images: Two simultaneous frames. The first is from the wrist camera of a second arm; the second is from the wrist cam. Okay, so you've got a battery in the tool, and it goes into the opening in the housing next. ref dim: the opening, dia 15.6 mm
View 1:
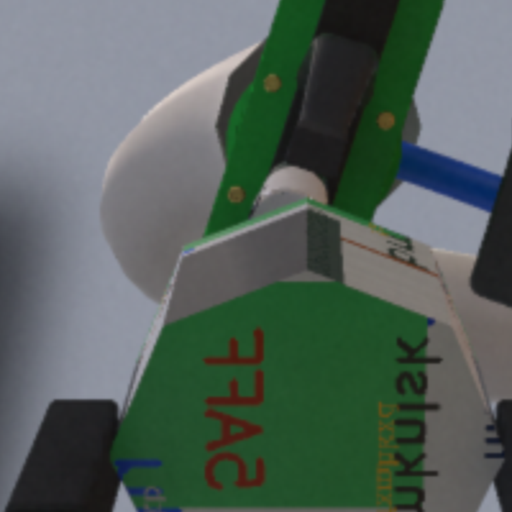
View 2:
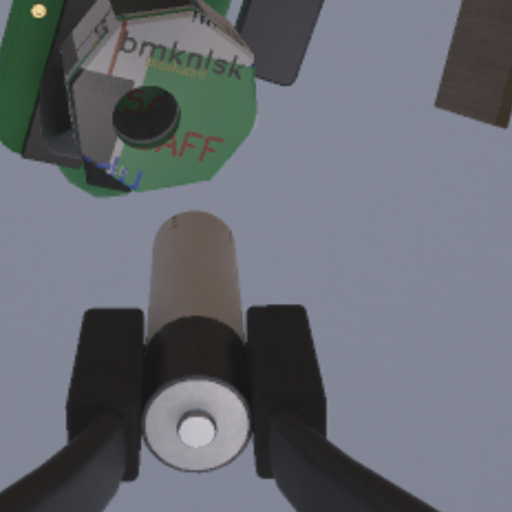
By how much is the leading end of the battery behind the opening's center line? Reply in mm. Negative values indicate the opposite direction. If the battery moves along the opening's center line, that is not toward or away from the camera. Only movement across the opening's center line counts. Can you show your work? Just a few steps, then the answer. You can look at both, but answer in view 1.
View 1: tip at [285, 227], opening at [278, 377]
View 2: tip at [194, 248], opening at [146, 117]
Let g be the gap along the axis, d the offset away from view 1's camera, and s the offset to the right in view 1
s ≈ -0.1 mm
In view 1 it looks 26.7 mm out along the axis: 0.47 g - 0.88 d = 26.7
In view 2 it looks 0.0 mm across the axis (right is positive): -0.85 d + 0.53 s = 0.0
Solving: g = 56.7 mm, d = -0.1 mm
Final answer: -0.1
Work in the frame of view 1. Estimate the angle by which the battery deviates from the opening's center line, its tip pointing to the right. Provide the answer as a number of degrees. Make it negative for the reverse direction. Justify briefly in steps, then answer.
Tip at [285, 227]
50 mm back along its center line: [296, 190]
If it were straight, that would be at [289, 147]
The difference has a component of 8.8 px to the right
At about 4.44 px/mm, that's 8.8 / 4.44 = 2.0 mm
Its rear end leans asin(2.0 / 50) = 2° that way, so its tip points to the left
Final answer: -2
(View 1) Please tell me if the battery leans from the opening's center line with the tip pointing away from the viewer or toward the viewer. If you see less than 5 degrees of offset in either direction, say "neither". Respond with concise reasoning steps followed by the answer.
Tip at [285, 227]
50 mm back along its center line: [296, 190]
If it were straight, that would be at [289, 147]
The difference has a component of 41.7 px away from the viewer
At about 4.23 px/mm, that's 41.7 / 4.23 = 9.9 mm
Its rear end leans asin(9.9 / 50) = 11° that way, so its tip points toward the viewer
Final answer: toward
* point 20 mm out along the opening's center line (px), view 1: [281, 314]
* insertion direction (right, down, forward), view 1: [0.00, 0.23, -0.97]
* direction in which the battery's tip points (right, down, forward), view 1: [-0.03, 0.04, -1.00]
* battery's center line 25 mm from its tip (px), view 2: [195, 322]
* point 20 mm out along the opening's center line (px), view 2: [160, 156]
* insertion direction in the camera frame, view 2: [-0.20, -0.32, 0.93]
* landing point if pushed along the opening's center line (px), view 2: [146, 118]
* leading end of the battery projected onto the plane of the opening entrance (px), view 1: [278, 377]
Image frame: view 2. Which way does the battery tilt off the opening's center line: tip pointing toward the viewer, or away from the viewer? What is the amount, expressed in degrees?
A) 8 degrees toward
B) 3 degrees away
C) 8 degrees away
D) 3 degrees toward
C
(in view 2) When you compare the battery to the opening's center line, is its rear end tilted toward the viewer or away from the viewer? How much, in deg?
8 degrees toward
